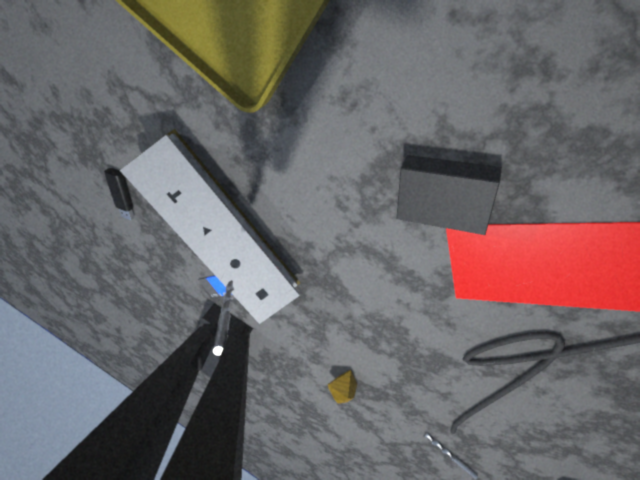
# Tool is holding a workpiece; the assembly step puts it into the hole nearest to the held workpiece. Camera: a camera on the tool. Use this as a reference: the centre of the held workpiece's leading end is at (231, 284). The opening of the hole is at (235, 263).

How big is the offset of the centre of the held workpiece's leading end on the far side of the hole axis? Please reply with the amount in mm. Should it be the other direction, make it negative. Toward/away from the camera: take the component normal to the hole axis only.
+1

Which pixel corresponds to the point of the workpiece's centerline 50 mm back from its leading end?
(223, 322)

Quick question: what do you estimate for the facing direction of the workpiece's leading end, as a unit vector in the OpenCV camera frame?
[-0.14, -0.31, 0.94]

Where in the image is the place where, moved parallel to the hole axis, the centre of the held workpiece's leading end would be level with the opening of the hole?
(234, 264)
